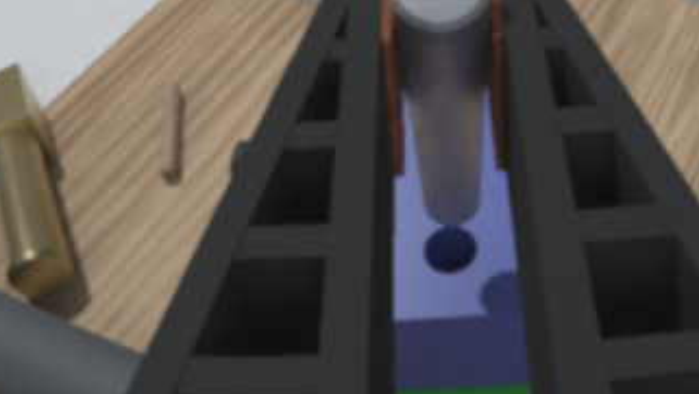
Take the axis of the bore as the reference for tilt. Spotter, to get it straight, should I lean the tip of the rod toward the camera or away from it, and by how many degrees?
Toward the camera, 17°
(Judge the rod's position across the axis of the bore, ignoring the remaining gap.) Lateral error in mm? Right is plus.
2.5 mm
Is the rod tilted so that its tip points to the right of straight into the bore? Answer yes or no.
no
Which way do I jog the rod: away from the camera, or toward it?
toward
